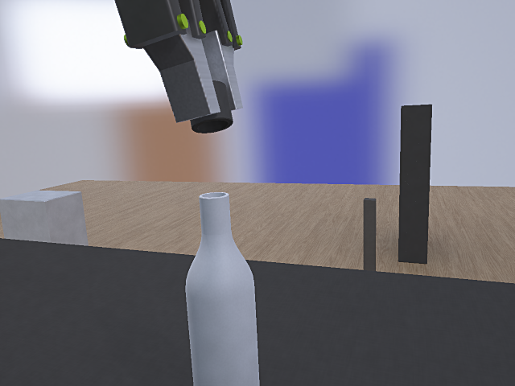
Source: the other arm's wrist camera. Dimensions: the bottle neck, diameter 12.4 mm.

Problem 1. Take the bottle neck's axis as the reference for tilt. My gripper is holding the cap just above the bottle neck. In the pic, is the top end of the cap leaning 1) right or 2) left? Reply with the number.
2

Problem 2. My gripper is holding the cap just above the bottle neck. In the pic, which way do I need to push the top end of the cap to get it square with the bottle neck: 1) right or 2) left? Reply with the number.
1

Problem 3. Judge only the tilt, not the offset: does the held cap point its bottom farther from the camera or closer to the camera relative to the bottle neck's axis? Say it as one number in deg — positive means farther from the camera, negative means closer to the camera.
-20

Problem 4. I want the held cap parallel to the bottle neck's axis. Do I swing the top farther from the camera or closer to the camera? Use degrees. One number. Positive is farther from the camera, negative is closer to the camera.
-20

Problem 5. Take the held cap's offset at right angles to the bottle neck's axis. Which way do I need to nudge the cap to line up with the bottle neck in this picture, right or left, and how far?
Left, 1 mm

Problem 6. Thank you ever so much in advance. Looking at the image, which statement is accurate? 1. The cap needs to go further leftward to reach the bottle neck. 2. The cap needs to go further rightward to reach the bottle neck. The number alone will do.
1

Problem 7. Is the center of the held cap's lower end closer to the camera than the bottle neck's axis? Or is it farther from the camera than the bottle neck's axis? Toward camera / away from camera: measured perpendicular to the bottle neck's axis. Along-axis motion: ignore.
Farther

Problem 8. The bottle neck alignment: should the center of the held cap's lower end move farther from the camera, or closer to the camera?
Closer
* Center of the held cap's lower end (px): (212, 126)
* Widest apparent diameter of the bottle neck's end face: 30 px
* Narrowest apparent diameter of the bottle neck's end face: 6 px
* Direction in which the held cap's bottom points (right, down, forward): [0.20, 0.97, -0.16]
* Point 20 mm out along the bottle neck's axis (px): (210, 146)
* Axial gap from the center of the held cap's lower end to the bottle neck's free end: 28 mm
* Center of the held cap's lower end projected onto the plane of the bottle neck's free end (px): (217, 192)
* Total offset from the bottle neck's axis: 5 mm
